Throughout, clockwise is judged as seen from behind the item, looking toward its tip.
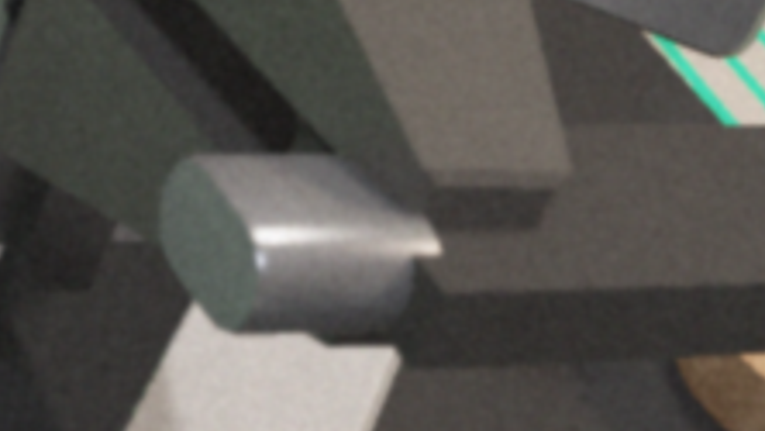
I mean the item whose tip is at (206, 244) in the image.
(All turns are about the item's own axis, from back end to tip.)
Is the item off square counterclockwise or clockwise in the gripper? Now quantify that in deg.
5° clockwise
